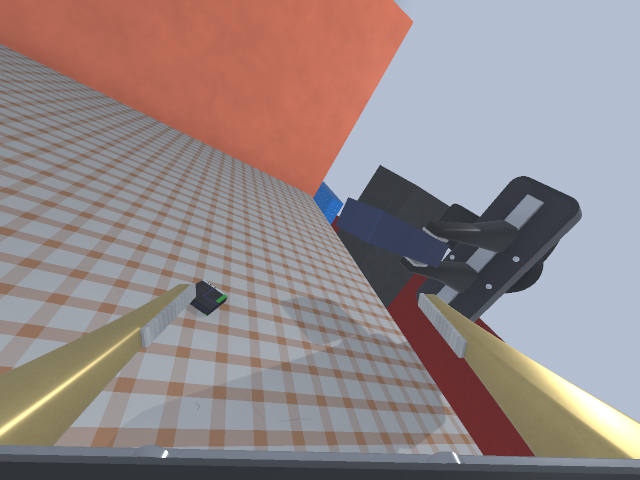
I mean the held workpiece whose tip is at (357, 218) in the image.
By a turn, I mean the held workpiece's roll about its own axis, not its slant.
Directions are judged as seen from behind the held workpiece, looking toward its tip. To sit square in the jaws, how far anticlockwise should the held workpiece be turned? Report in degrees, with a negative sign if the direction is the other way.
15

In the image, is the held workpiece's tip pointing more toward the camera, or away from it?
toward
